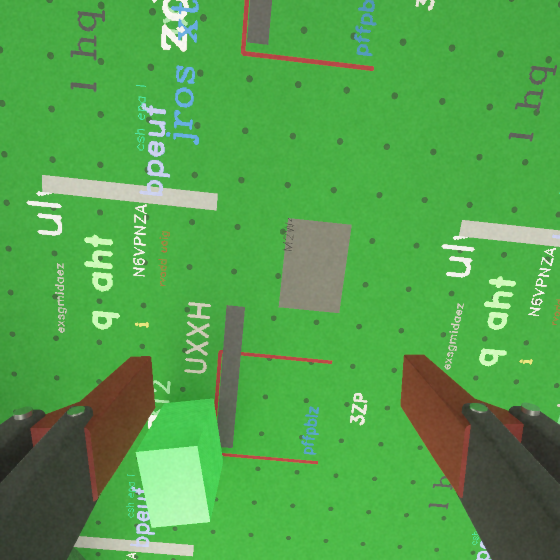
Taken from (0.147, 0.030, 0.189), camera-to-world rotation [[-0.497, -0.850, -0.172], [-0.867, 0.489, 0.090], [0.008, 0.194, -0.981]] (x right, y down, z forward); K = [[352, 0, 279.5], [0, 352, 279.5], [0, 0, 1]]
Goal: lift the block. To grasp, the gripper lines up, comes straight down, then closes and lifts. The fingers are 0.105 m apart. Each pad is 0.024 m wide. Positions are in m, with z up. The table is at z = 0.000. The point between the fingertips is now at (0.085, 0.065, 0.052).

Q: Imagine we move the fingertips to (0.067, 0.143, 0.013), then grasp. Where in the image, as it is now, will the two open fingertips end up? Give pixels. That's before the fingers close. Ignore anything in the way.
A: (79, 439) and (267, 437)

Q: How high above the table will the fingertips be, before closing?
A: 0.013 m

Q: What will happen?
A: It's held firmly, and lifts cleanly.

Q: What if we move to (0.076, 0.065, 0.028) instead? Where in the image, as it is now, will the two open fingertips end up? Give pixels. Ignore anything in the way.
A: (180, 373) and (392, 372)
